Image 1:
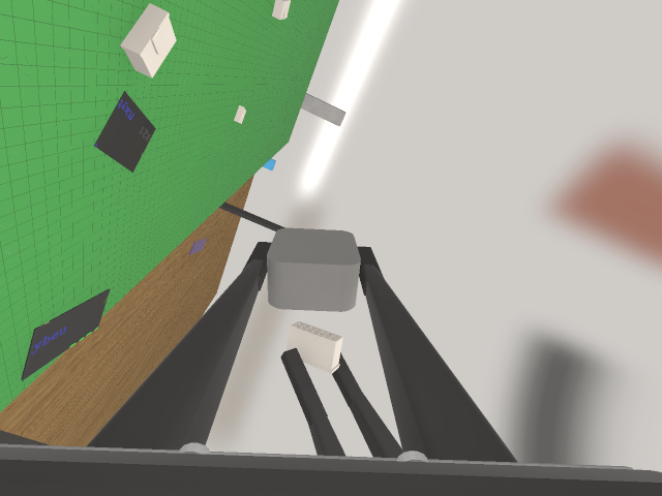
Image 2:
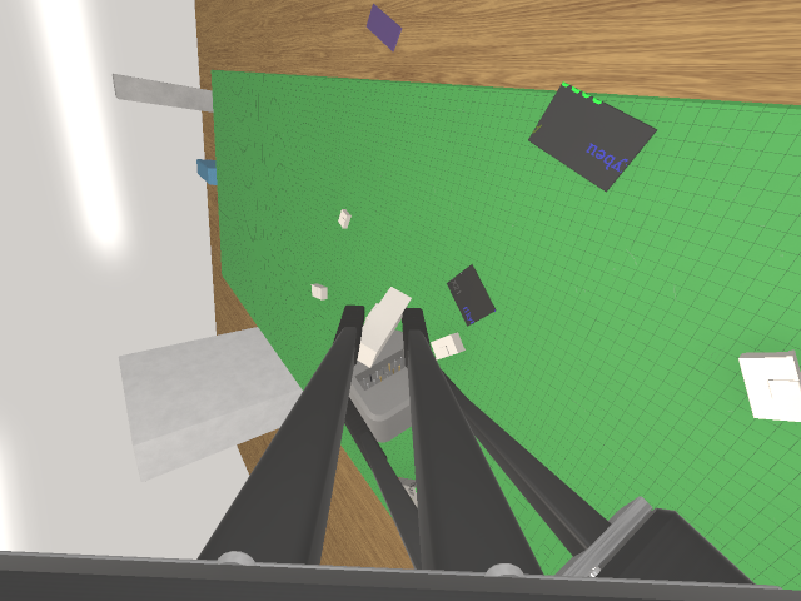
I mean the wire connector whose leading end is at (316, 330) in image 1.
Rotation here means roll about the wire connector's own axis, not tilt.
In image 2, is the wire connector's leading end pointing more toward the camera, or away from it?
Away
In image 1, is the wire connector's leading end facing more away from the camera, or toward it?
Toward
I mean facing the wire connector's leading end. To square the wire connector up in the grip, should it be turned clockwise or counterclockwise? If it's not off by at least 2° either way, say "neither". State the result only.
Clockwise
